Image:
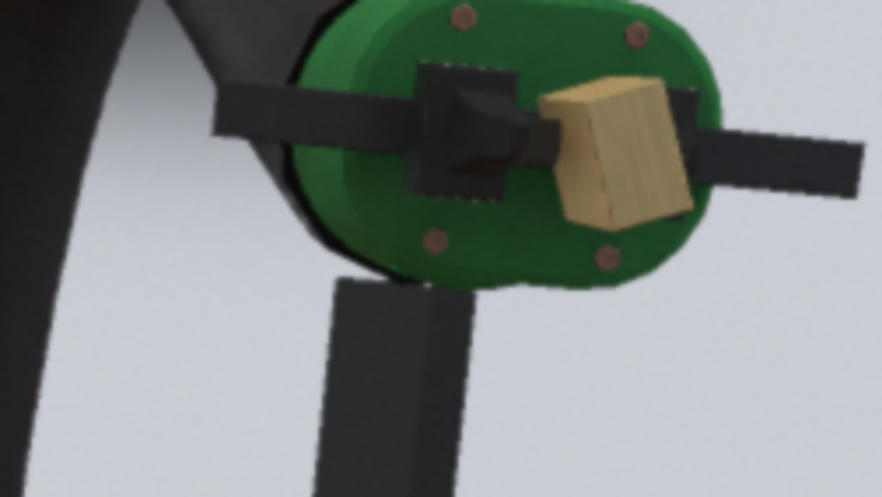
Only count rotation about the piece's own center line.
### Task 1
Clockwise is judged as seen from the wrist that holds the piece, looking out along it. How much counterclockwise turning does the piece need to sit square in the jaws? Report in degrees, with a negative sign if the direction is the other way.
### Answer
22
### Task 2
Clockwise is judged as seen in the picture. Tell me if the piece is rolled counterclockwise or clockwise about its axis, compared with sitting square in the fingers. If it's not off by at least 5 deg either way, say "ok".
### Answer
Counterclockwise
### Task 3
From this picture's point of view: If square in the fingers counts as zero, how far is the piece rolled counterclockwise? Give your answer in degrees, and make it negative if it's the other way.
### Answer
22
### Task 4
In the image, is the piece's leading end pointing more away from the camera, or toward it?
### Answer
Toward
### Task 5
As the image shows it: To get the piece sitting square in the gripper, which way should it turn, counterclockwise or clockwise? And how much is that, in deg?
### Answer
Clockwise, 22 deg
